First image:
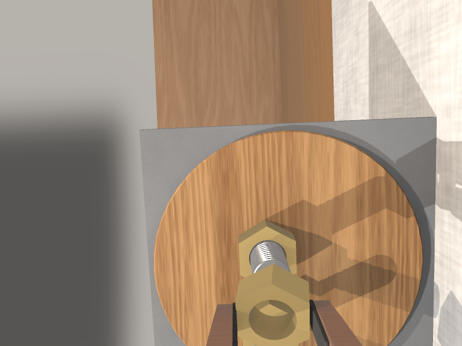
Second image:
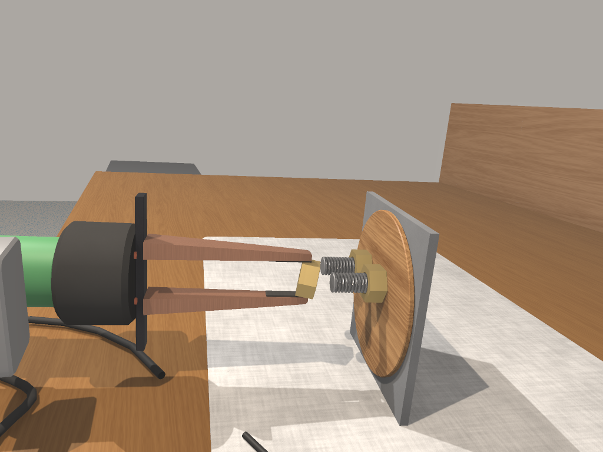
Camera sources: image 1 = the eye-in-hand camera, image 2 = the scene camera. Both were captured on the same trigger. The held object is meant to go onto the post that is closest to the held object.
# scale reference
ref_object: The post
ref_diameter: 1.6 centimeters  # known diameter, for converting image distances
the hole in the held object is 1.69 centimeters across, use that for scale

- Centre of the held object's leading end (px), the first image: [274, 297]
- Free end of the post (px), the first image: [272, 278]
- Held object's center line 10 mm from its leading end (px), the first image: [273, 313]
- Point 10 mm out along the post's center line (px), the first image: [274, 288]
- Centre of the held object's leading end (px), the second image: [316, 280]
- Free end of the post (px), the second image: [331, 282]
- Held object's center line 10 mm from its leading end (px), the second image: [303, 277]
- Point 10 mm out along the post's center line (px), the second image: [318, 282]
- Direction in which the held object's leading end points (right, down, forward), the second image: [0.98, 0.22, 0.01]
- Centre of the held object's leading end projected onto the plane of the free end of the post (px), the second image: [330, 280]
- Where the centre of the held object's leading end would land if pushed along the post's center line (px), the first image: [272, 286]
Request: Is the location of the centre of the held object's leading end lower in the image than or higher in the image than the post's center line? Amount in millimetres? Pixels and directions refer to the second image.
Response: 1 mm higher
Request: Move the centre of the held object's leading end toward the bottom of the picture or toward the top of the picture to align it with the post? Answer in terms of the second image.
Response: Down
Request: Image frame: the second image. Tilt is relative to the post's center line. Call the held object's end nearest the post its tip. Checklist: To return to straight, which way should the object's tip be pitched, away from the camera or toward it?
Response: The tip should be pitched 8.3° away from the camera.
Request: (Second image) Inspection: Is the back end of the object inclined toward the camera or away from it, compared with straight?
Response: The back end is inclined 8.3° away from the camera.
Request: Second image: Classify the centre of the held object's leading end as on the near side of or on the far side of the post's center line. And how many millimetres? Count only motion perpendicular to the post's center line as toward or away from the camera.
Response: 3 mm to the far side
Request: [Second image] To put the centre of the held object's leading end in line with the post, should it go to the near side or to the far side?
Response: Near side
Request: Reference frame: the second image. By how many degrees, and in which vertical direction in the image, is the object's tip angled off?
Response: 11.3° down
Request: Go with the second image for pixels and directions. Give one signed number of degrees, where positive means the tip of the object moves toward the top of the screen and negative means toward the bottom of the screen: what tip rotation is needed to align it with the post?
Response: 11.3
